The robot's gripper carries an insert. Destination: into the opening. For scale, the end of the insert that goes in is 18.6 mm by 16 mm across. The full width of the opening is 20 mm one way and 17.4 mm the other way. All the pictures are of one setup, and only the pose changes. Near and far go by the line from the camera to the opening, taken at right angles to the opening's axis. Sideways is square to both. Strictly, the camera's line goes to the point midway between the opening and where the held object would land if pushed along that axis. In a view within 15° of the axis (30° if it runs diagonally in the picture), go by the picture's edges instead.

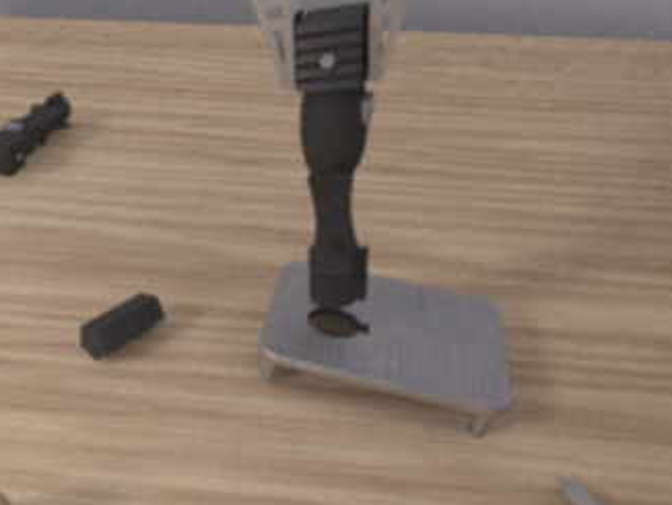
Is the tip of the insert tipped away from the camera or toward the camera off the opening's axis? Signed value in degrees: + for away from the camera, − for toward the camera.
-1

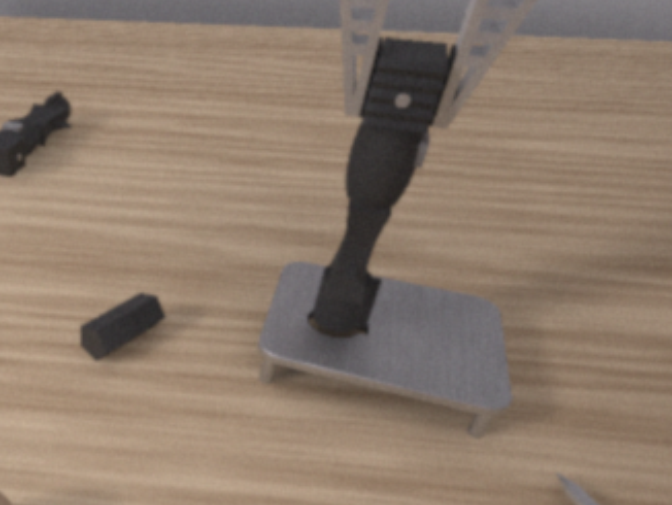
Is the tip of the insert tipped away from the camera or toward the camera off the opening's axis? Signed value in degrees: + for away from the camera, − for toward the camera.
0
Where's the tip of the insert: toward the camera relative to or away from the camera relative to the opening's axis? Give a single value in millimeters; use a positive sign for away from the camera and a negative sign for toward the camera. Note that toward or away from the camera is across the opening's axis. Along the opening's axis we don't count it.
0

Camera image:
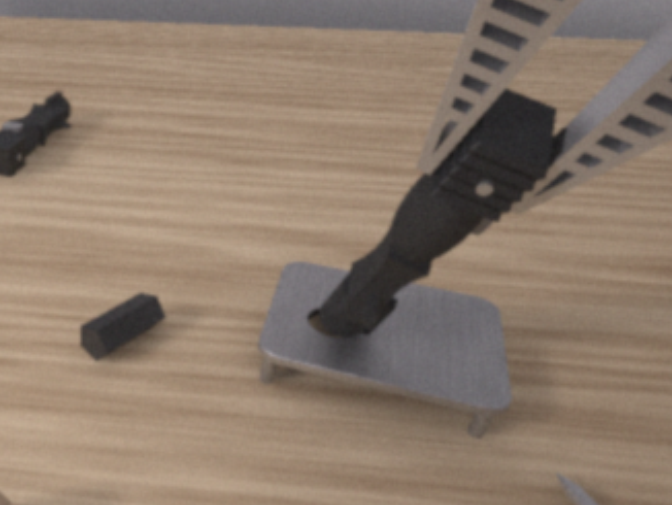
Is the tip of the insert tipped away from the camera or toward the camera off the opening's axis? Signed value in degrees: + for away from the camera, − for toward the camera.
+19
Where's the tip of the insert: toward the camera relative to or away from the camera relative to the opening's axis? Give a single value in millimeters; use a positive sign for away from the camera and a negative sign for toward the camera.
-2

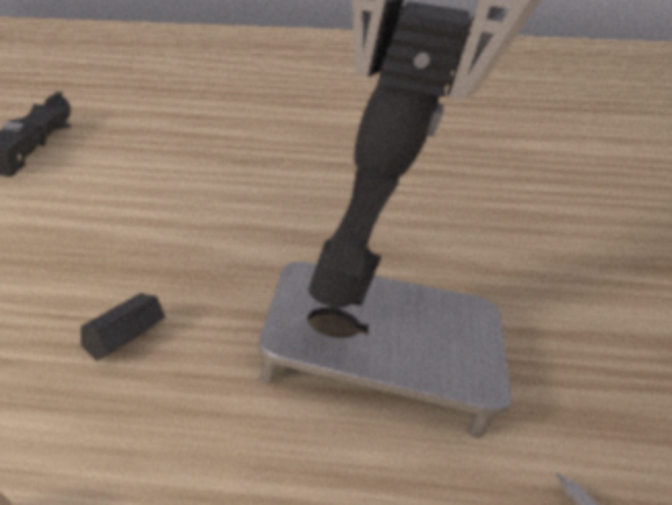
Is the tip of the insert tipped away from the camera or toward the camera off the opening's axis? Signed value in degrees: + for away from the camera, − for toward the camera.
-3

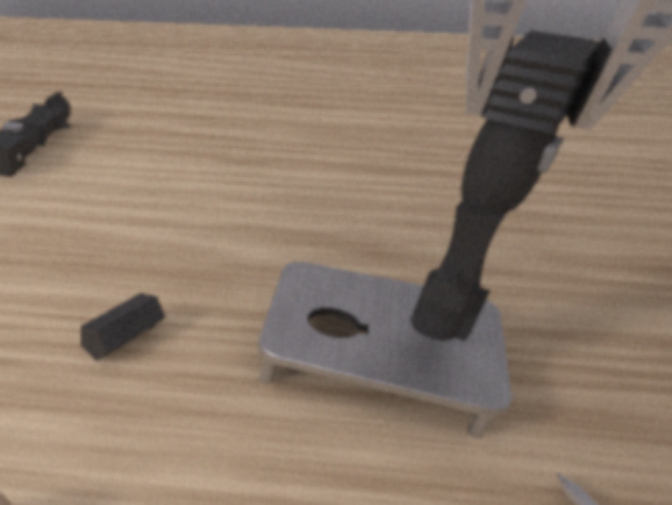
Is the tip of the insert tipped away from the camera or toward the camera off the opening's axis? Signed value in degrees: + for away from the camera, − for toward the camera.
0

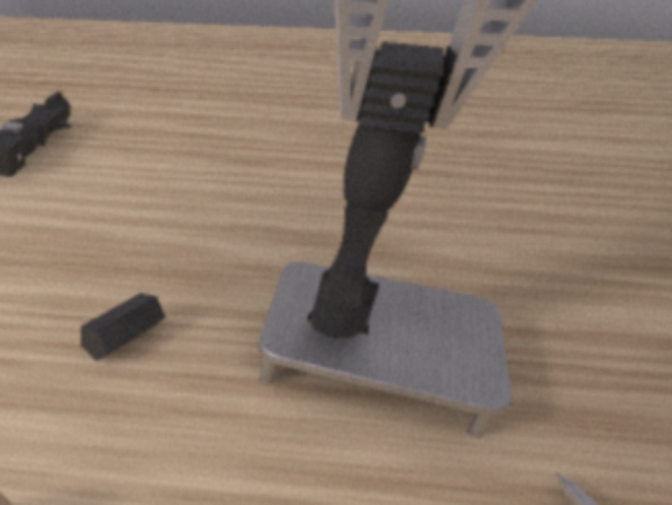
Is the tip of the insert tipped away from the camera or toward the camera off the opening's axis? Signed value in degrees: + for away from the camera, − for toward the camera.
-2
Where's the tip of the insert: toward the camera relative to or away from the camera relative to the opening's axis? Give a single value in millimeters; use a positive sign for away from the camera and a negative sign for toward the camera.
-2

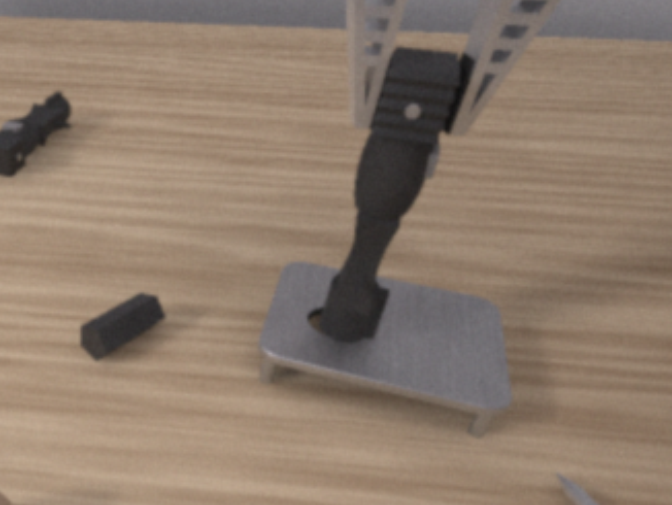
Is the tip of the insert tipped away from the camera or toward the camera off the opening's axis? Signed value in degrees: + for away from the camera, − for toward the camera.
0
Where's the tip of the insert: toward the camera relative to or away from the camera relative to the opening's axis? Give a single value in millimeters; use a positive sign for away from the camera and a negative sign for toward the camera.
-3

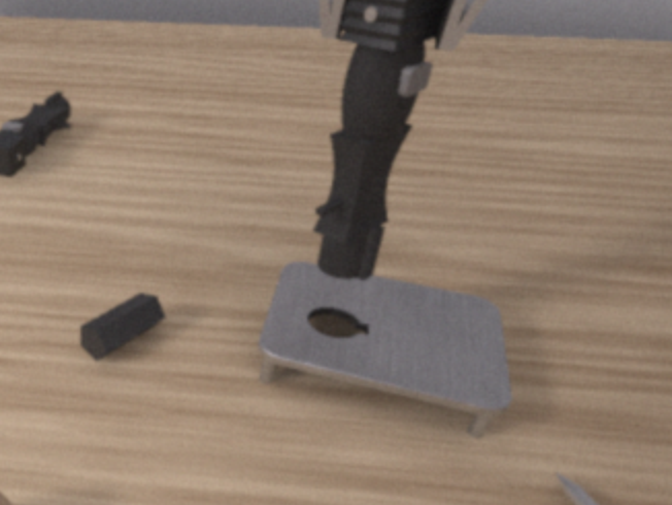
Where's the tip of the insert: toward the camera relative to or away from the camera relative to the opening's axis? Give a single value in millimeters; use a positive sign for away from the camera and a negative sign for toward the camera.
+3
